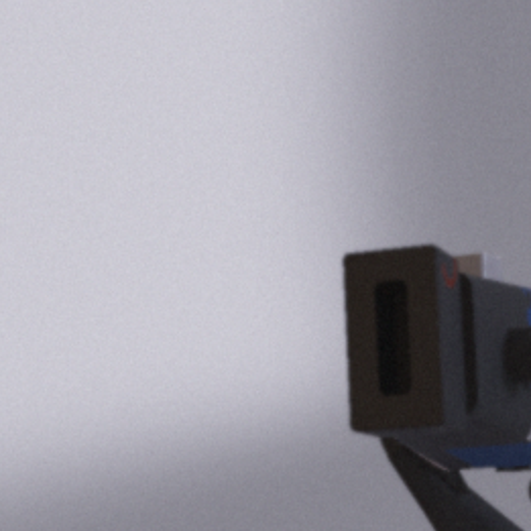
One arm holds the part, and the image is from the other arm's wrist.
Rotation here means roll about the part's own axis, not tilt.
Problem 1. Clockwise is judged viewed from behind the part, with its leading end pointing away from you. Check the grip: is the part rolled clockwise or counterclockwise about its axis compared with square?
counterclockwise
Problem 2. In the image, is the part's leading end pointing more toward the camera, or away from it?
toward
